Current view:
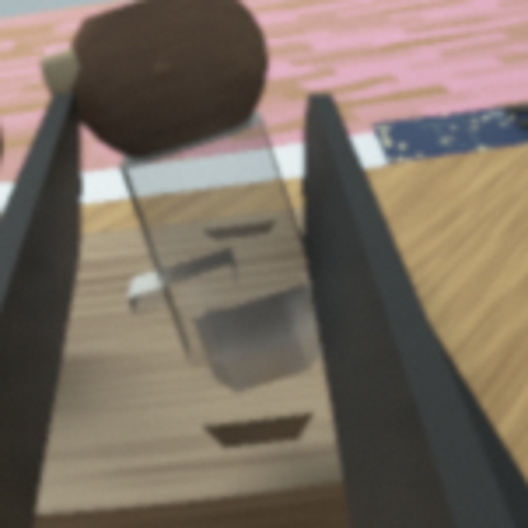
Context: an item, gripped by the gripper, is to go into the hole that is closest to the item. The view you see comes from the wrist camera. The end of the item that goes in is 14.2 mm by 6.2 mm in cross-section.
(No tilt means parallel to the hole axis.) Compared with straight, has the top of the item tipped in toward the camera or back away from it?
It has tipped 7 degrees back away from the camera.

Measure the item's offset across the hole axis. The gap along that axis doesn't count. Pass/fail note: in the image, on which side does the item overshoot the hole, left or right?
Right

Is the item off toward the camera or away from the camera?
toward the camera

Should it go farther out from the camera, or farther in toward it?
Farther out from the camera, 4 mm.

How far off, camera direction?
4 mm too close to the camera.

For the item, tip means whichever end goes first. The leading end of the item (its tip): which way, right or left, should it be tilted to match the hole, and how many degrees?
Left, 11°
